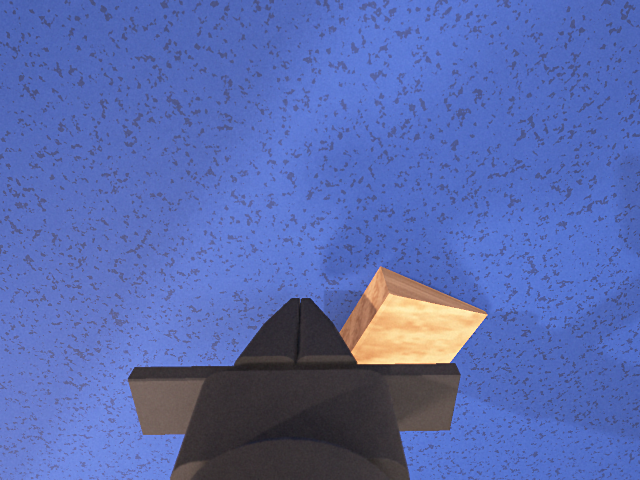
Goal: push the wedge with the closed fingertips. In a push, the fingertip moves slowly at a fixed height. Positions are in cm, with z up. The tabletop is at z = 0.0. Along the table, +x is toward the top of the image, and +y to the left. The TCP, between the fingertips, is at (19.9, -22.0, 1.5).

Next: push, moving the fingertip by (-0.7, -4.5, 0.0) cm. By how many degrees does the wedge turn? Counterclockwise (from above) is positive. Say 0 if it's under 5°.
-23

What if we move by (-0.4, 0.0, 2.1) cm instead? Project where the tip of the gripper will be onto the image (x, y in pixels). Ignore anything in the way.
(299, 349)

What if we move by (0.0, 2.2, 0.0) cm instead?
(249, 309)

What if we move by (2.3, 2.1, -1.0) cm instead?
(253, 251)

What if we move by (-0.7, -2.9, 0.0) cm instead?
(366, 322)

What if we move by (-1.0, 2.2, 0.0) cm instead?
(251, 327)
